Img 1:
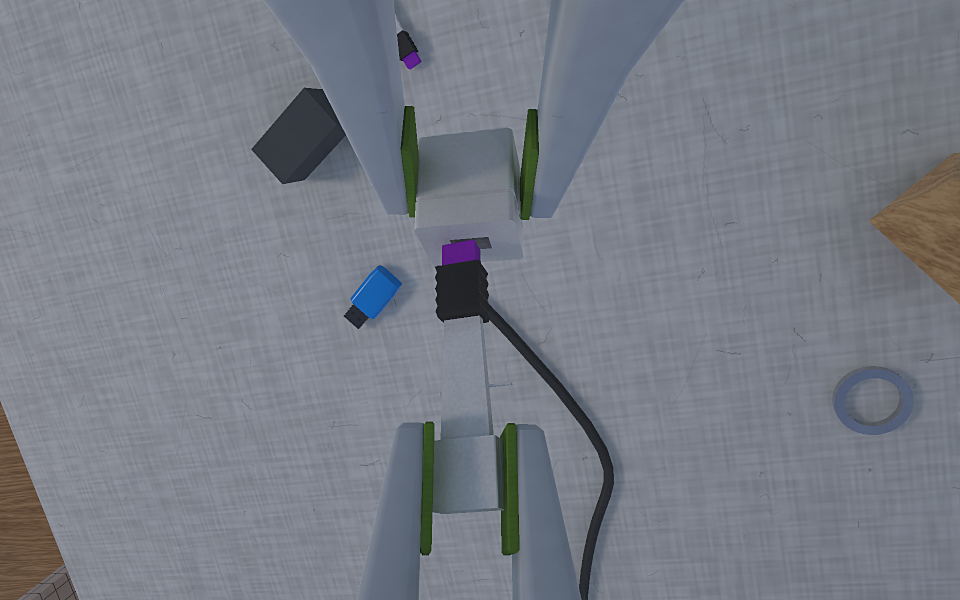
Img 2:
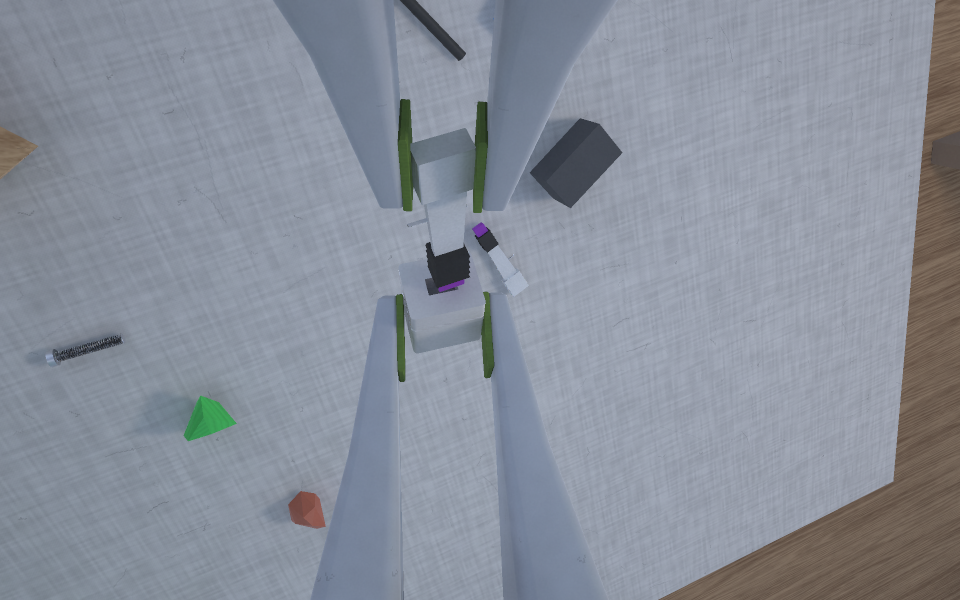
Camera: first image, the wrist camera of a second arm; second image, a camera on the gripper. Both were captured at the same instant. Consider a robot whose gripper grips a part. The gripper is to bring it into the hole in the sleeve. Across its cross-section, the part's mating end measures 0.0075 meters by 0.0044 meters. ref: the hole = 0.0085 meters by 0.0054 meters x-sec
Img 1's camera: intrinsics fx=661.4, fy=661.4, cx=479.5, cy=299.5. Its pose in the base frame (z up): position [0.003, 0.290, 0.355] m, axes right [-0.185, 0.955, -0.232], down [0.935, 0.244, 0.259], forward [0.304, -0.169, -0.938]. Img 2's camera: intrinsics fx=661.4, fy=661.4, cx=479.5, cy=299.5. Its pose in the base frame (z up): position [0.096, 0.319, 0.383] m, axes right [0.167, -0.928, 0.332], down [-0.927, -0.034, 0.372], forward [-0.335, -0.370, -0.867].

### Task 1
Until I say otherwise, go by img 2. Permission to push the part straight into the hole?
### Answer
No. Tilt the part's back end 2° right, pivoting on its tip. Twist it 7° clockwise, as seen from its back end. Shift the part 2.2 mm left and 0.6 mm towards the camera. Then slide it straight in.
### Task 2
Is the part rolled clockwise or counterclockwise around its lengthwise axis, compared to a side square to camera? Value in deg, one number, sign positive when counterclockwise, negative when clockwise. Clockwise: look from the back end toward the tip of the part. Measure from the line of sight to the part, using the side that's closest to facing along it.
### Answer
18
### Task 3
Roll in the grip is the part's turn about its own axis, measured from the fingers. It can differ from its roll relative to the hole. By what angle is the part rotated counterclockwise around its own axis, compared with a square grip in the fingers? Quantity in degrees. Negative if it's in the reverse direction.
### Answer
21
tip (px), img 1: (461, 246)
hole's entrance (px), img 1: (471, 244)
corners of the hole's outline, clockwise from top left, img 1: (449, 240), (488, 236), (492, 248), (454, 251)
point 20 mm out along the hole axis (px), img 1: (470, 329)
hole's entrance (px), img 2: (441, 284)
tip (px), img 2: (449, 282)
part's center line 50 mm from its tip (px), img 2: (443, 164)
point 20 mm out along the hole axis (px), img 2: (441, 245)
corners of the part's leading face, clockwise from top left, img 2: (434, 280), (458, 271), (464, 284), (439, 292)
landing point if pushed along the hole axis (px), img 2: (449, 282)
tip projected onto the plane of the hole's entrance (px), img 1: (461, 245)
